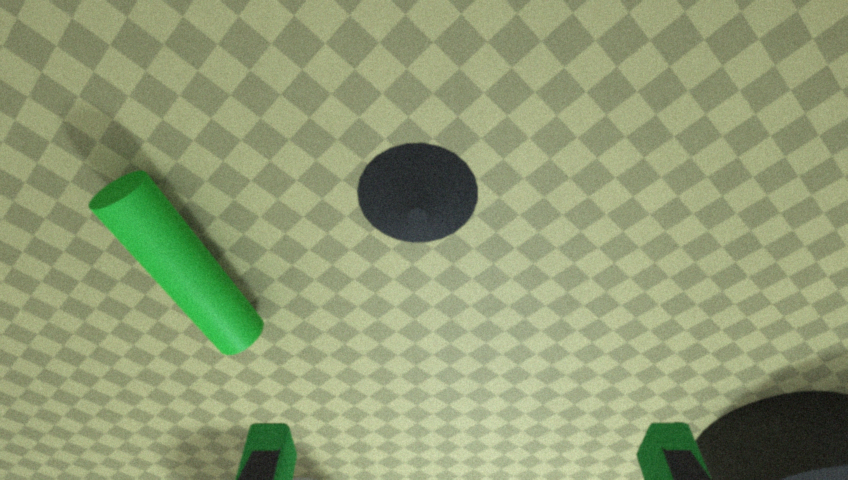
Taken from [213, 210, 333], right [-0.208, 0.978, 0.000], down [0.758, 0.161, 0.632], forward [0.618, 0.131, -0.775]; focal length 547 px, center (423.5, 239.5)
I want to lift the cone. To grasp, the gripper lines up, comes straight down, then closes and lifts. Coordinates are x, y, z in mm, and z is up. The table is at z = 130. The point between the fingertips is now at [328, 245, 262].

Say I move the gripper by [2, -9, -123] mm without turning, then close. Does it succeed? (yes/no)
no

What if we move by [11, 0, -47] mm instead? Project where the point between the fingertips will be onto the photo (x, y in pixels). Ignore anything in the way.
[449, 322]

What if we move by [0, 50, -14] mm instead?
[643, 413]

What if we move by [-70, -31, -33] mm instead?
[395, 82]

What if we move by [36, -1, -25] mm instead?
[429, 428]

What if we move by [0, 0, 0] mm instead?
[469, 439]

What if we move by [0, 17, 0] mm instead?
[533, 446]

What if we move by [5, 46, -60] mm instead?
[584, 300]

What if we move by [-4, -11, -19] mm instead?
[426, 359]
